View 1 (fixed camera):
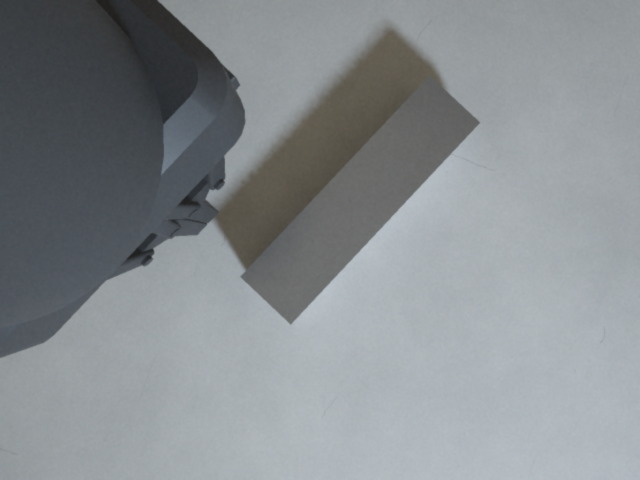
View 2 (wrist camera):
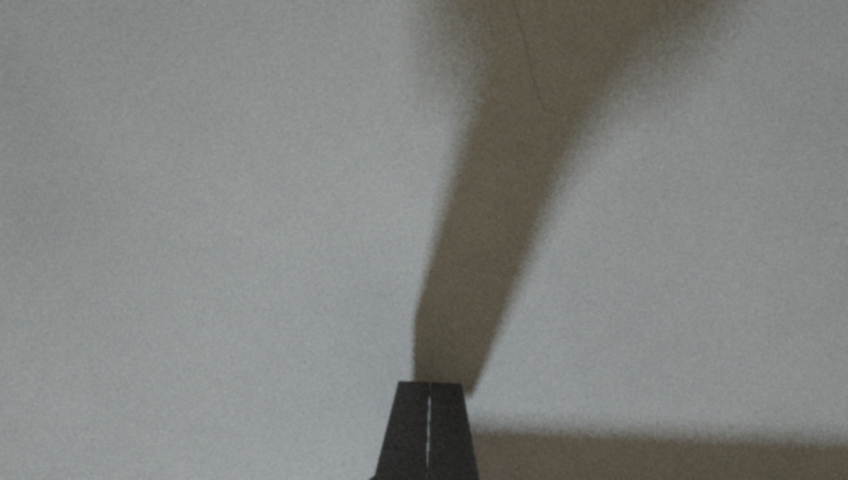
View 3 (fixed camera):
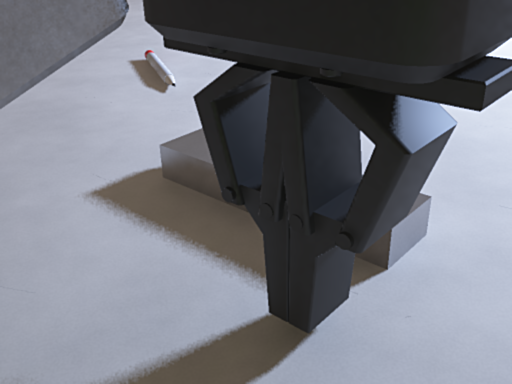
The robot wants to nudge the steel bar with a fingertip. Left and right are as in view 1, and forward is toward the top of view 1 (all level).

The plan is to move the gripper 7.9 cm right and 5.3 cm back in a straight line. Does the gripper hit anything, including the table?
Yes
